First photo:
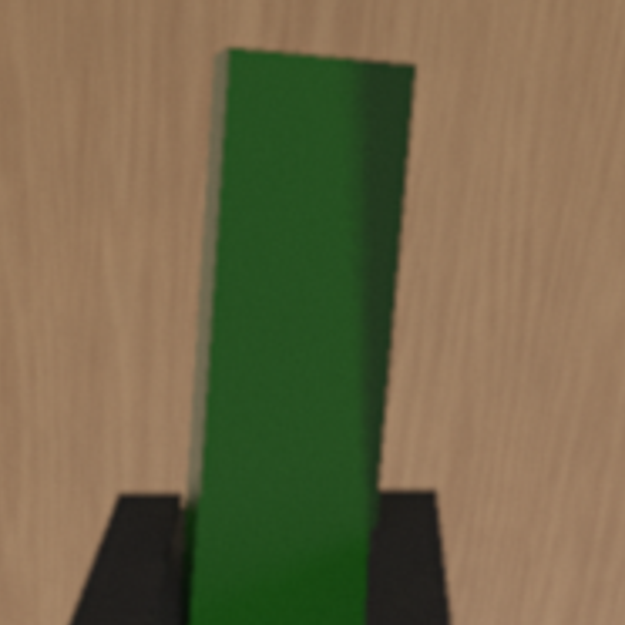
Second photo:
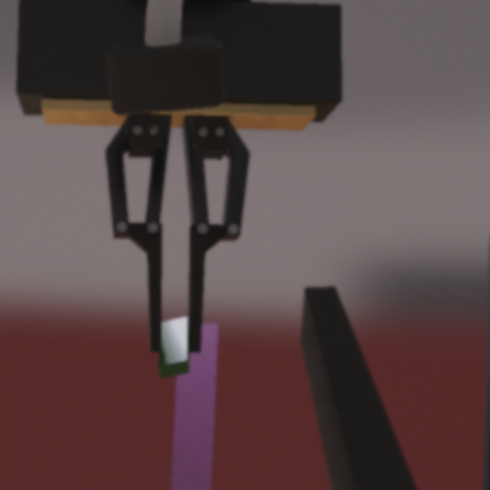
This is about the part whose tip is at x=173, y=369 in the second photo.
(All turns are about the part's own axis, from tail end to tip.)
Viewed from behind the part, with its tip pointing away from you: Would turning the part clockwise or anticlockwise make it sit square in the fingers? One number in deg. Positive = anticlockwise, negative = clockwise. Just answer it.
16
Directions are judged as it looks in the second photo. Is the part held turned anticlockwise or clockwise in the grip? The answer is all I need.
Anticlockwise
